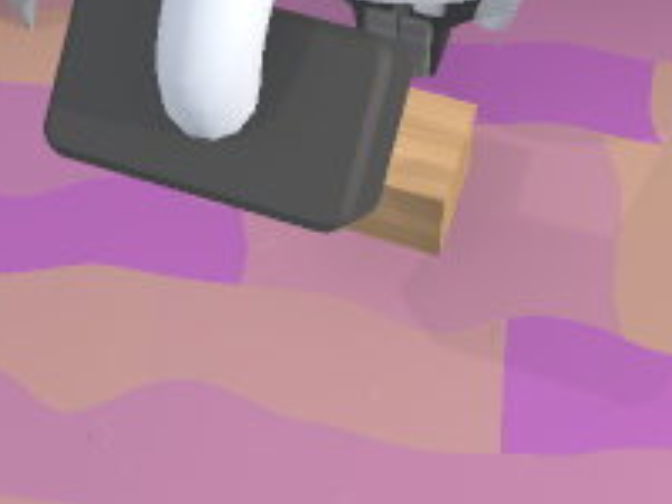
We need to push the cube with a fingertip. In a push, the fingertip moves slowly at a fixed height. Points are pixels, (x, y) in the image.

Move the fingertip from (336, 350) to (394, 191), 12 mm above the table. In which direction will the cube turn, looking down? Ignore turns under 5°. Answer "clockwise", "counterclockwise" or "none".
none
